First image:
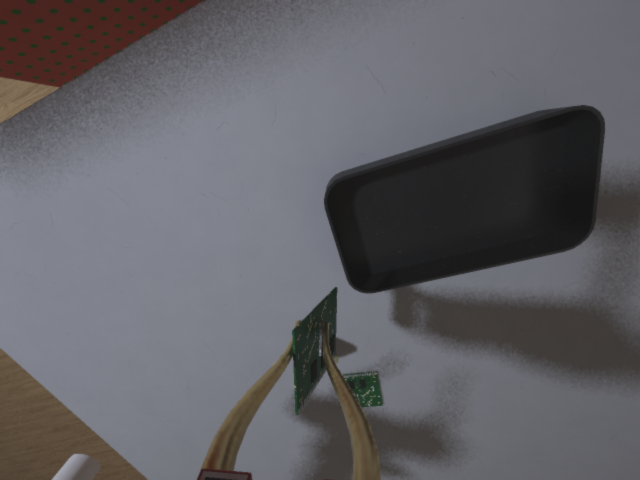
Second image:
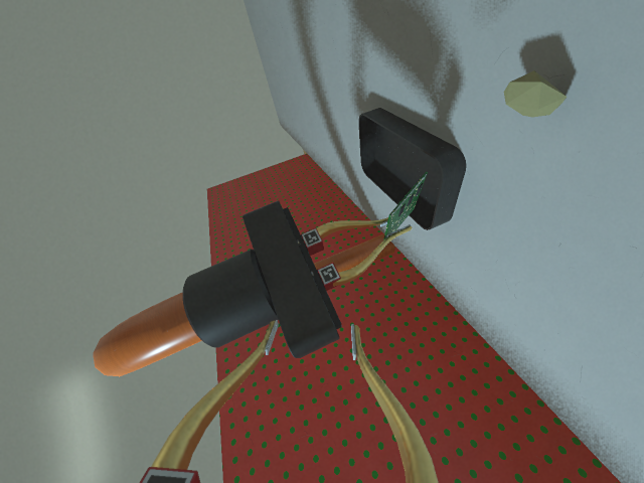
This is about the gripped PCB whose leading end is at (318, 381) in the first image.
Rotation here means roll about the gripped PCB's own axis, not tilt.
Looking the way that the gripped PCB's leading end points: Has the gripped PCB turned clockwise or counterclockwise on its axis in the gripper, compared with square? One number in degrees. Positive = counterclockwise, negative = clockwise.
-25
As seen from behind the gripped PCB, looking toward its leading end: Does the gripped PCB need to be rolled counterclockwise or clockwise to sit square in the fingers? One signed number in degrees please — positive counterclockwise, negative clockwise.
25
